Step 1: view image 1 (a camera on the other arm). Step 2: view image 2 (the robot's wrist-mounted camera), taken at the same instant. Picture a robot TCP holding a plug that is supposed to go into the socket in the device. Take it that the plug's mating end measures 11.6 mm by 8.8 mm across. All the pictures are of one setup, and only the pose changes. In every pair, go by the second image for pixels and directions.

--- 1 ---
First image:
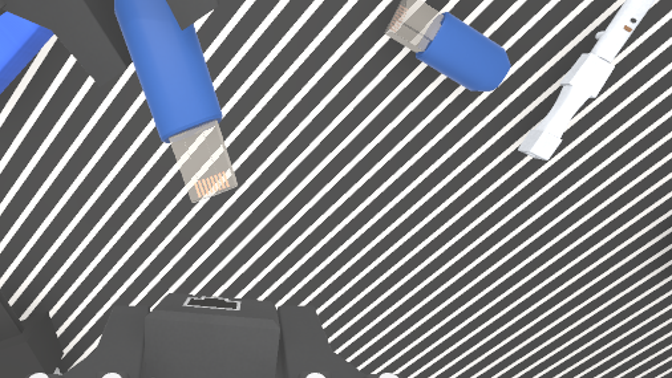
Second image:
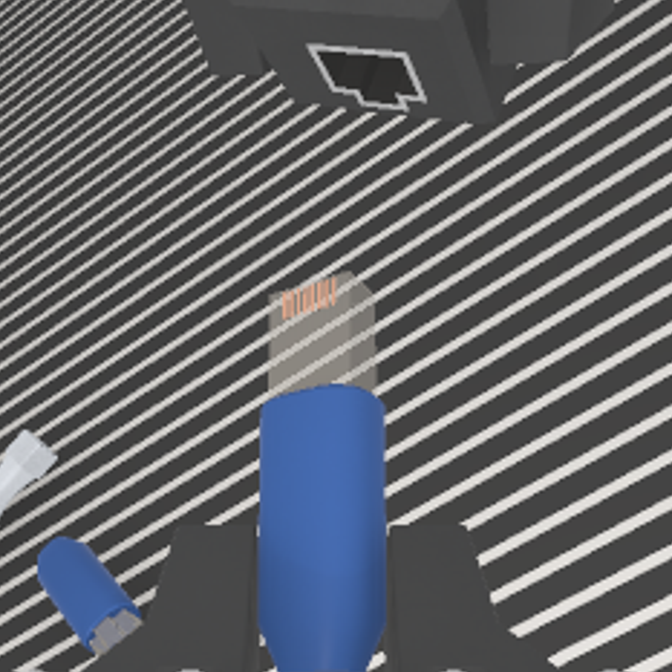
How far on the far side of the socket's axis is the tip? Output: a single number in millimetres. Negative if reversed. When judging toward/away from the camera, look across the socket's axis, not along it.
4.1

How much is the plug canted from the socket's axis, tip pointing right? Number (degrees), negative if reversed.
-19

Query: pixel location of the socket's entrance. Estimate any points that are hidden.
[367, 73]

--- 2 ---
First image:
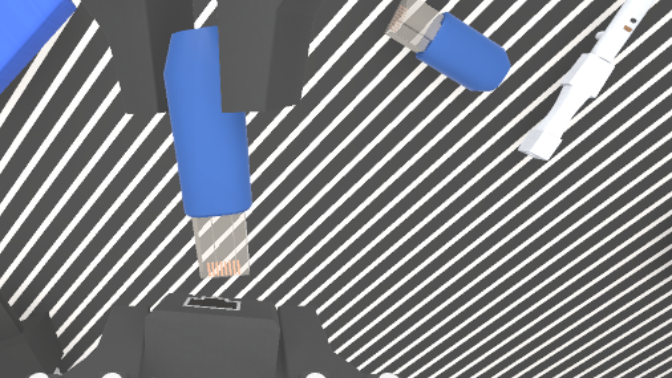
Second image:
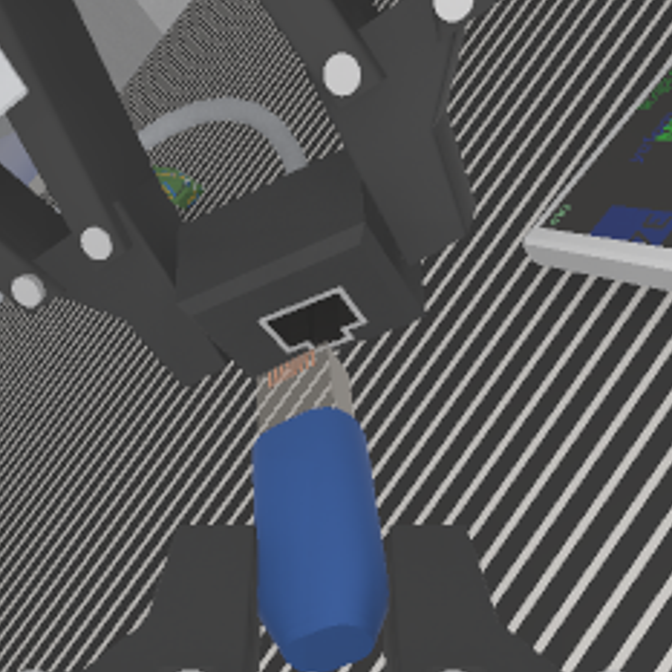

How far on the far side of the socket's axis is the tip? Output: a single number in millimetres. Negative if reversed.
2.1

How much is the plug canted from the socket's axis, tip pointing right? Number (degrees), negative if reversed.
-2

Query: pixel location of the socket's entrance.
[312, 321]

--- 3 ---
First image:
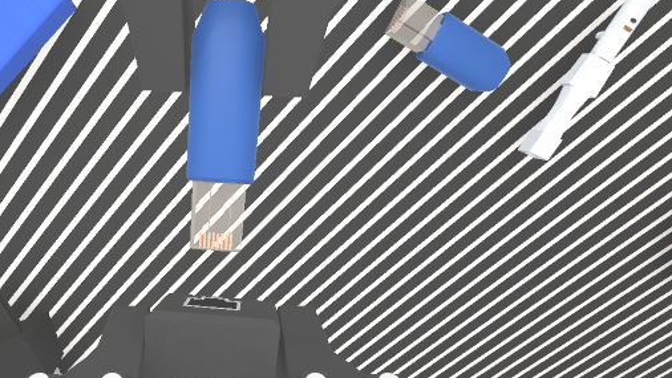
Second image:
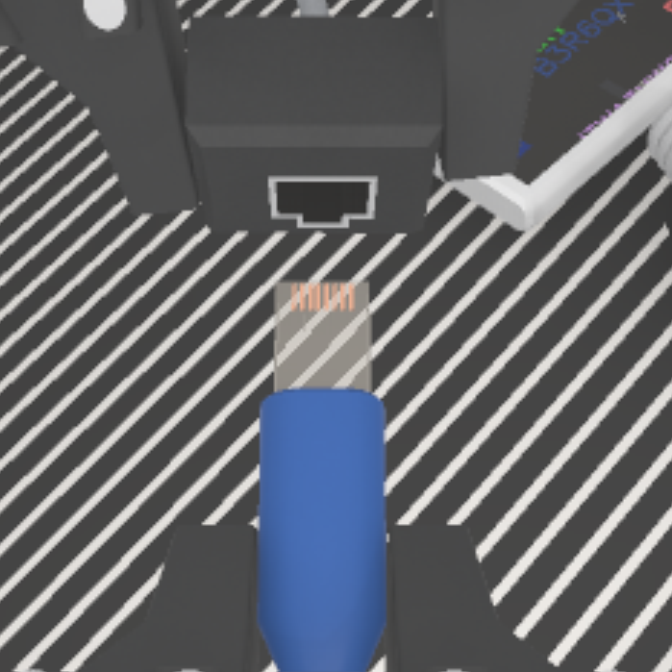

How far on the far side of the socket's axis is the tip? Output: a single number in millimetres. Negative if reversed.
0.0

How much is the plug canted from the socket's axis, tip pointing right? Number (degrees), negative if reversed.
0

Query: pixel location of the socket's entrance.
[322, 198]

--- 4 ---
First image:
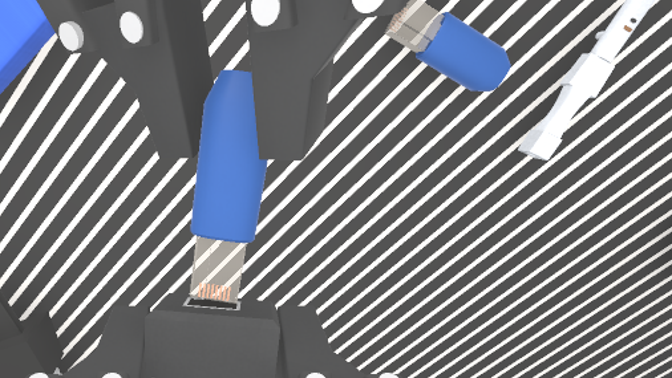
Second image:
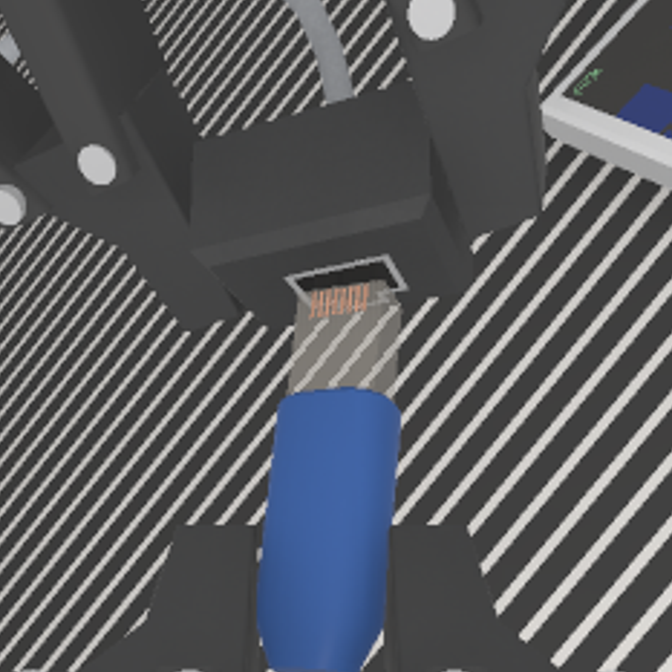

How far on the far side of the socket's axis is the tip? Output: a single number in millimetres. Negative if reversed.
1.4

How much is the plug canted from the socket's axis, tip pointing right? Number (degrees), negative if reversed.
5

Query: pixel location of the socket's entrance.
[347, 283]

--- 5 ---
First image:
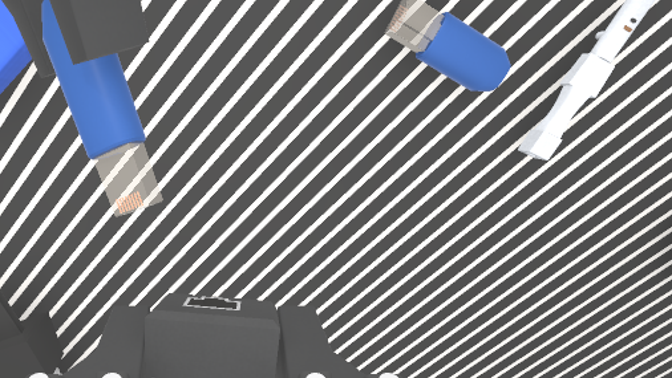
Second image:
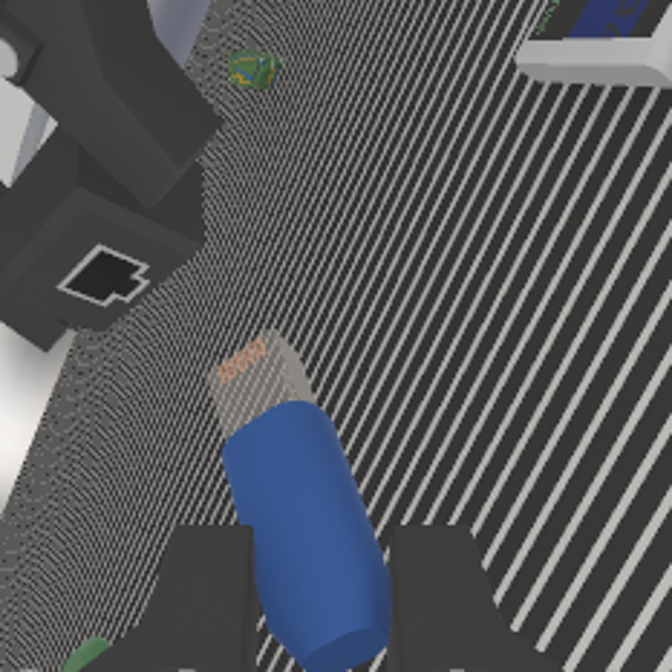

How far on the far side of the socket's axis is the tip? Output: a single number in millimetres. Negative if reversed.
-11.8

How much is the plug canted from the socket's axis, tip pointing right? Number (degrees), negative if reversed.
-9

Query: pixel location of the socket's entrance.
[102, 277]
